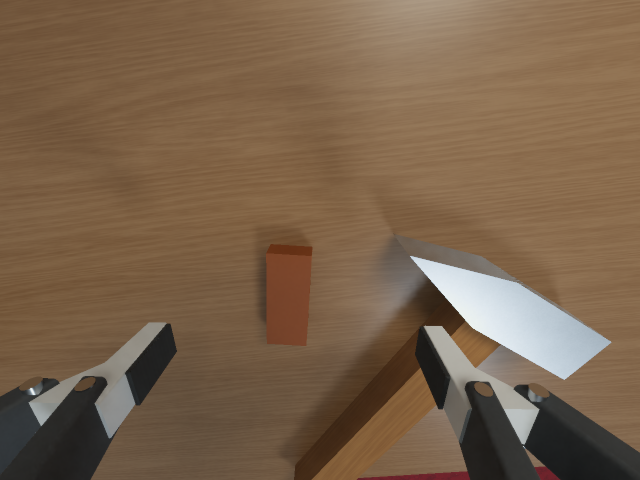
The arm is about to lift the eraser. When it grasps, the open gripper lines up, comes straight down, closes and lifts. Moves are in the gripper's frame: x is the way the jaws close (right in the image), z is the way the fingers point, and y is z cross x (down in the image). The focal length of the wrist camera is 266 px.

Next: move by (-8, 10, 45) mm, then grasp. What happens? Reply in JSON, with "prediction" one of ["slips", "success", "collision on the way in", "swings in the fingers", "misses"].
{"prediction": "success"}

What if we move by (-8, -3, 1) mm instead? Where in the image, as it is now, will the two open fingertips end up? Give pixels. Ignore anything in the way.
(154, 328) and (395, 331)
